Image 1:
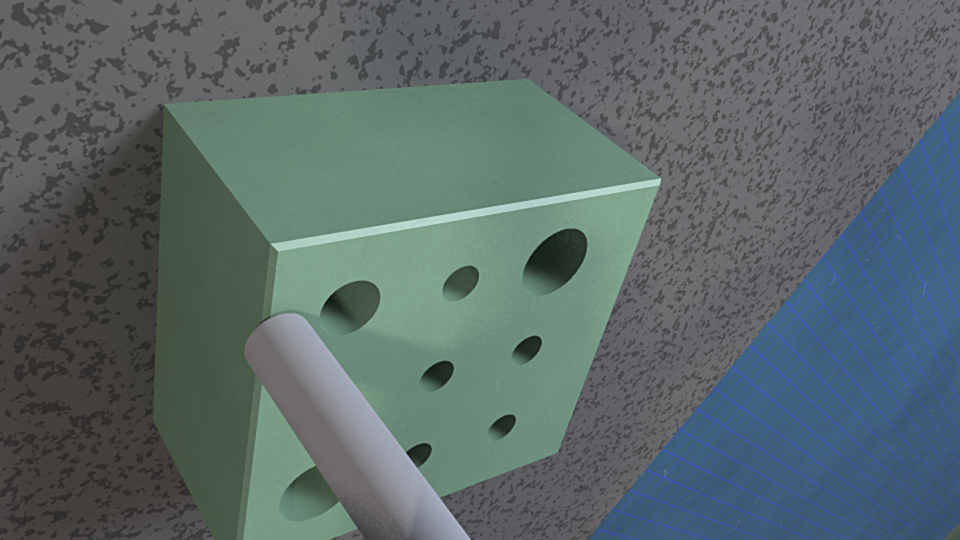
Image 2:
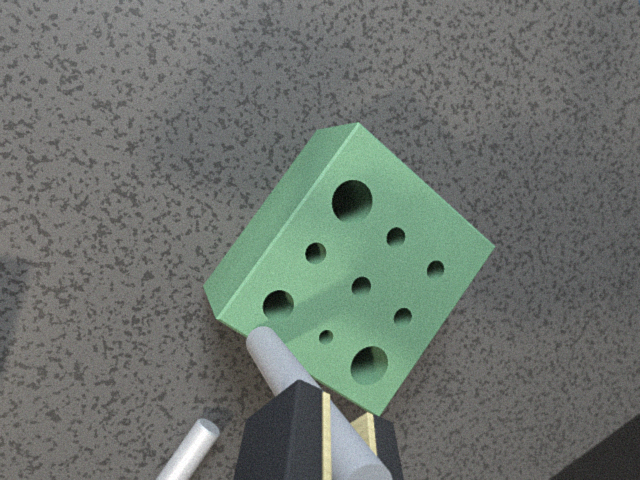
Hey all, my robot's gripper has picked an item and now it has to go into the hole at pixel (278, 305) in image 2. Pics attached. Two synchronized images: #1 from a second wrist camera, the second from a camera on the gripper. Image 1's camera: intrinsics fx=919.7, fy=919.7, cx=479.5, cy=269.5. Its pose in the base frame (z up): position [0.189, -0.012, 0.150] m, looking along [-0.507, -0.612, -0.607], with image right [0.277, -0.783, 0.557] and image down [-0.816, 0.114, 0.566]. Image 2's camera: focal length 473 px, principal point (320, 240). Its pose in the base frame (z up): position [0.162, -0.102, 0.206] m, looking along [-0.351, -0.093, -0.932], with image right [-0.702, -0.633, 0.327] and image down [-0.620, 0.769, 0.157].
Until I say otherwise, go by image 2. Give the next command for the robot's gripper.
Swing the item's back end 2.0° left, pivoting on its tip. Move the item 6.6 mm right and 12.2 mm up in the image. Then slide it straight in.
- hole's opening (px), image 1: (350, 308)
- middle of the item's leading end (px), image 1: (277, 341)
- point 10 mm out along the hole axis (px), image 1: (379, 344)
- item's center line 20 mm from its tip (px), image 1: (336, 425)
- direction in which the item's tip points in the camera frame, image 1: [-0.57, -0.58, 0.58]
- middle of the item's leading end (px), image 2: (261, 341)
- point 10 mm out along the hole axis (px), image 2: (285, 314)
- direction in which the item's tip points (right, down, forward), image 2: [-0.36, -0.15, 0.92]
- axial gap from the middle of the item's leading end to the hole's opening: 1.3 mm
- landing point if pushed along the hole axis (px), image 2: (260, 340)
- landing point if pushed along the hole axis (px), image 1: (273, 336)
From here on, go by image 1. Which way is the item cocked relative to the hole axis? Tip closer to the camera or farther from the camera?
closer
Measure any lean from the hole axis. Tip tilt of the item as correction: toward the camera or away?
As correction, the tip should be tilted 2.0° away from the camera.
